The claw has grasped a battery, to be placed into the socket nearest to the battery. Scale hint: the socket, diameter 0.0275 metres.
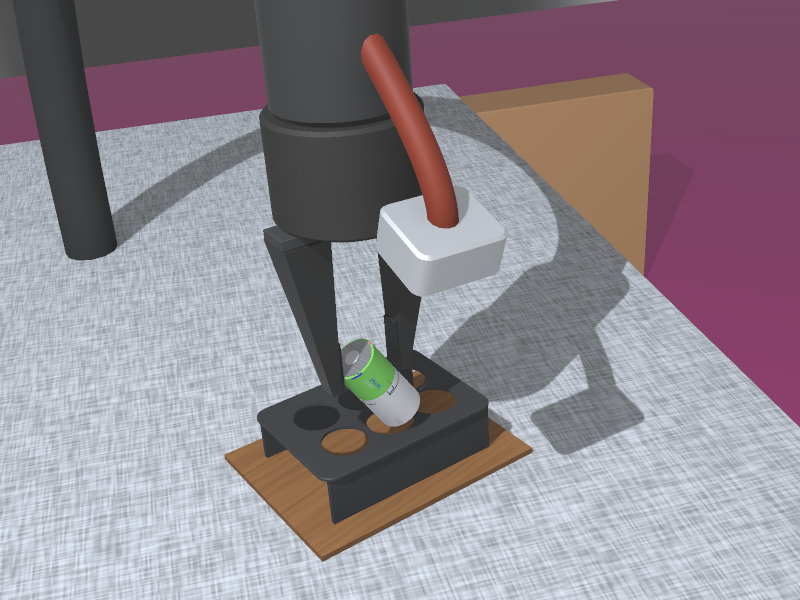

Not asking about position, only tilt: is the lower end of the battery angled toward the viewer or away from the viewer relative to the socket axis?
away
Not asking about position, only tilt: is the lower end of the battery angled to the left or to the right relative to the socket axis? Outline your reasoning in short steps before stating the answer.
Lower end at [400, 407]
50 mm back along its center line: [353, 358]
If it were straight, that would be at [394, 331]
The difference has a component of 43.5 px to the left
At about 1.85 px/mm, that's 43.5 / 1.85 = 23.5 mm
Its back end leans asin(23.5 / 50) = 28° that way, so its lower end points to the right
So: right
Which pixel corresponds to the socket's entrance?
[390, 419]
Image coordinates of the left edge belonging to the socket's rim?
[366, 421]
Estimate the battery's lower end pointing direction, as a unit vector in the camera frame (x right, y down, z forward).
[0.51, 0.59, 0.63]
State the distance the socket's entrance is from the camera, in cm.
59.3 cm
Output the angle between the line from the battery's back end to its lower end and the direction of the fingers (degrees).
32
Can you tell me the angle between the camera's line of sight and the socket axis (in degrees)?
55
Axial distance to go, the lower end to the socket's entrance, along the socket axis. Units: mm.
8.9 mm
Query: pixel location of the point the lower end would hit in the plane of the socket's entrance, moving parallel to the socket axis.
[401, 419]
